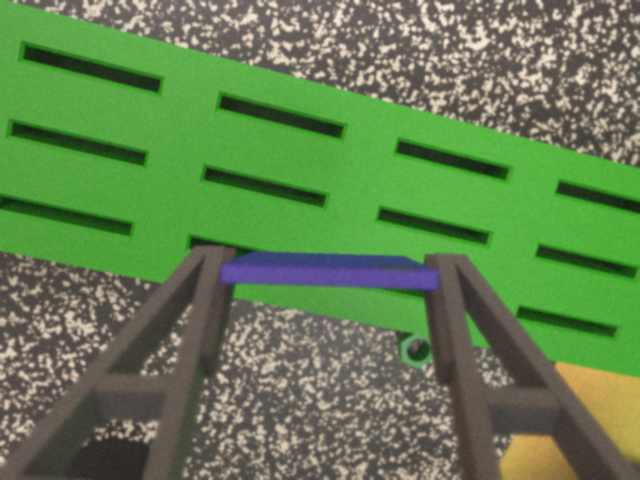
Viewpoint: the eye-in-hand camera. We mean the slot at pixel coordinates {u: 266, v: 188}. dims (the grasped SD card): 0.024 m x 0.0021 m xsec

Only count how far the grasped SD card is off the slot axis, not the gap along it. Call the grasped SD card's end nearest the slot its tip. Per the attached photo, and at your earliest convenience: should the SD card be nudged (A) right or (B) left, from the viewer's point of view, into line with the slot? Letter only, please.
B
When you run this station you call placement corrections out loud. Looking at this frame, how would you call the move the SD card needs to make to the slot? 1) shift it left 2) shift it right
1
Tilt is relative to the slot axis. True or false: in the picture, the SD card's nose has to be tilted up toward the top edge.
True
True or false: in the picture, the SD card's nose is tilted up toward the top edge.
False
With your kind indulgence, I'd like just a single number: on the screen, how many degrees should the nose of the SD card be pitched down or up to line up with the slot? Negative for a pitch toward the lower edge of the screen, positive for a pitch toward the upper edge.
+11.0°
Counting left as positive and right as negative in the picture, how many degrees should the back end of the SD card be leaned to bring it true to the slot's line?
-8.6°
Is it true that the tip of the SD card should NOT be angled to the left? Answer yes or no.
no
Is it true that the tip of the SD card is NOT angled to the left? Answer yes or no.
yes
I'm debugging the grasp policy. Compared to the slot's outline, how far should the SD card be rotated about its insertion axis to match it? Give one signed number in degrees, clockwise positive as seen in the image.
11.9°
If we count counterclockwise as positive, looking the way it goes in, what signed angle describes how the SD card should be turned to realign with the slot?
-11.9°
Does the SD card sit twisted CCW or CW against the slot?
It sits twisted 11.9° CCW.
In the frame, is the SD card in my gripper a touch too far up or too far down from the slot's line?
down
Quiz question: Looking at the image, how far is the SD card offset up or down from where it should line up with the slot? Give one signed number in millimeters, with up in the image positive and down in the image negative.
-8.1 mm
